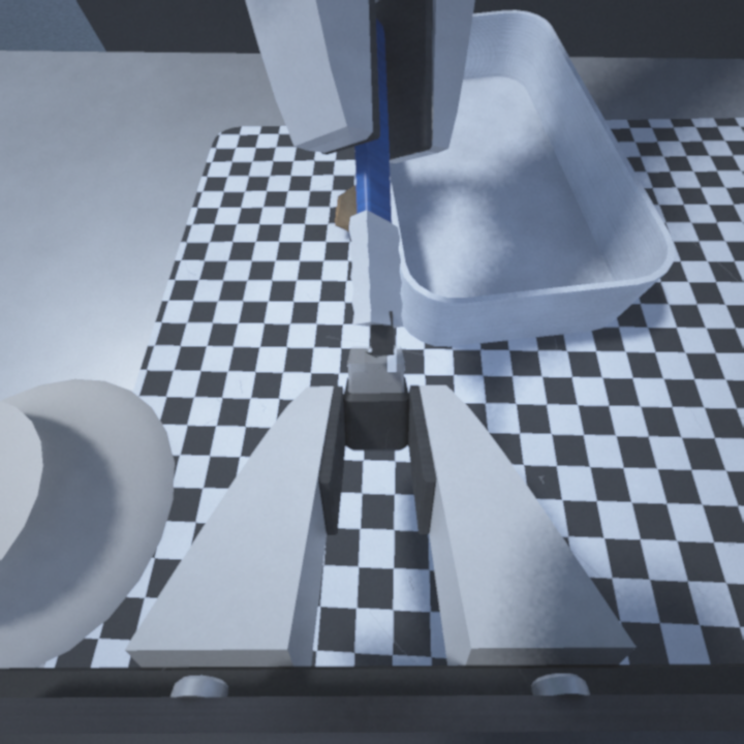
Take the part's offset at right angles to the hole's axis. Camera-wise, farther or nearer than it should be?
Nearer

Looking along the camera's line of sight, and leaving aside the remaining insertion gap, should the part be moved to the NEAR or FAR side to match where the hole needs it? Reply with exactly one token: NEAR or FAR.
FAR

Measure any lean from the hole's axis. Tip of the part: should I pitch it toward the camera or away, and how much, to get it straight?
Away, 21°

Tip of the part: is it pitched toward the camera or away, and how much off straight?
Toward, 21°

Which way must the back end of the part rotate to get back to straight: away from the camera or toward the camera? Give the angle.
Toward the camera, 21°

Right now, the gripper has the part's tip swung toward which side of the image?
Right

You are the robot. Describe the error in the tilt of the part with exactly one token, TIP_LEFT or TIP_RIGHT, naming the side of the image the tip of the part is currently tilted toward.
TIP_RIGHT

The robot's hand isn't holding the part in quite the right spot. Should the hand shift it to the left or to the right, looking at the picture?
It should shift it to the left.
